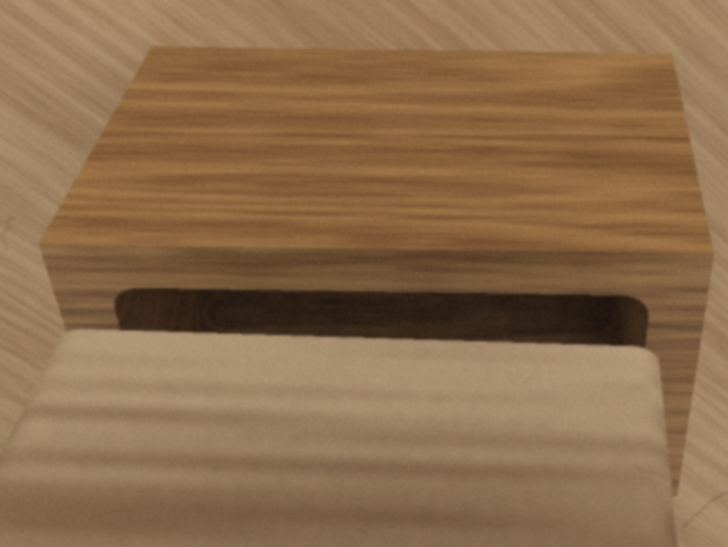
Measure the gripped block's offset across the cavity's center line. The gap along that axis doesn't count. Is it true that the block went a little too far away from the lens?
No
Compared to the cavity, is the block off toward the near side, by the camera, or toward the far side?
Toward the near side, 7 mm.
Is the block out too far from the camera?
No
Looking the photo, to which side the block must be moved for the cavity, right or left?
Right
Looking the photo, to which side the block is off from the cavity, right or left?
Left
